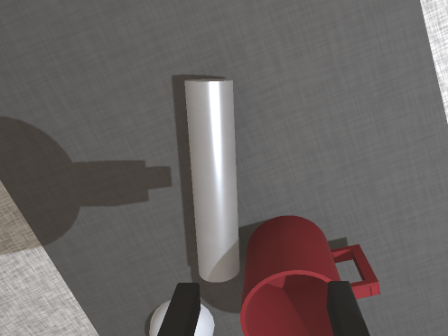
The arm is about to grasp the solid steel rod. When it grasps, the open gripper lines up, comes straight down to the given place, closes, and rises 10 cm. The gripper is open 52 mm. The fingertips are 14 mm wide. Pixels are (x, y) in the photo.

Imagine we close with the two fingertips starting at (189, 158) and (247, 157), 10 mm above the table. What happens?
It swings in the fingers, since they grip too far from its center of mass.
